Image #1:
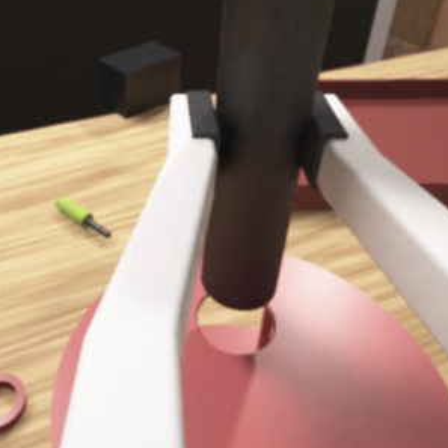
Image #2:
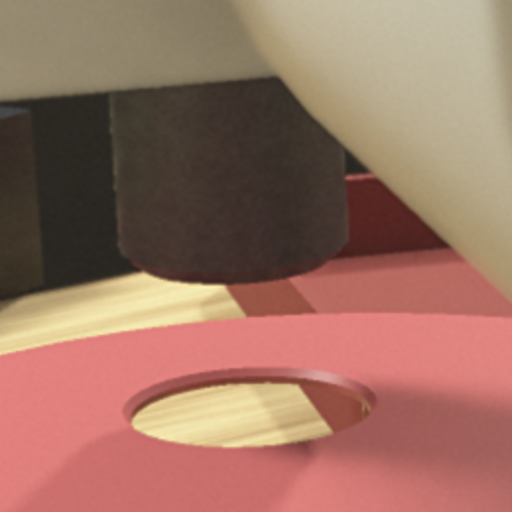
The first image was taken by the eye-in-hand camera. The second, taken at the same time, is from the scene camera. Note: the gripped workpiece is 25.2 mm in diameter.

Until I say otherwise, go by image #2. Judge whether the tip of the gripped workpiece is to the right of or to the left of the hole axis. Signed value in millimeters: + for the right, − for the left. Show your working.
Tip at x=234, y=259, hole at x=248, y=404
Gap along the axis ≈ 16.4 mm
Pushed straight in, it lands at x=243, y=401
Its miss has a component of 4.9 px to the left
Scale that way ≈ 9.02 px/mm
Offset = 4.9 / 9.02 = 0.5 mm
Answer: -0.5
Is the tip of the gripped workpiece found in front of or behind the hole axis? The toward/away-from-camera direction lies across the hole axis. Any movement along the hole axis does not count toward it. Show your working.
Image #2: tip at x=234, y=259, hole at x=248, y=404
Image #1: tip at x=237, y=283, hole at x=235, y=318
Let g be the gap along the axis, d the offset away from image #2's camera, and s the offset to the right in image #2
s ≈ -0.5 mm
In image #2 it looks 15.9 mm out along the axis: 0.95 g + 0.31 d = 15.9
In image #1 it looks 11.0 mm out along the axis: 0.62 g + 0.78 d + 0.08 s = 11.0
Solving: g = 16.4 mm, d = 1.1 mm
Answer: Behind
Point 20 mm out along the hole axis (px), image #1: x=240, y=279
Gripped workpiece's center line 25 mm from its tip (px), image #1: x=245, y=228
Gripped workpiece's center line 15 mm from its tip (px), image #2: x=226, y=127
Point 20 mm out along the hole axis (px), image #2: x=237, y=230
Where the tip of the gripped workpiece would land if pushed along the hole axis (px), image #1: x=233, y=315
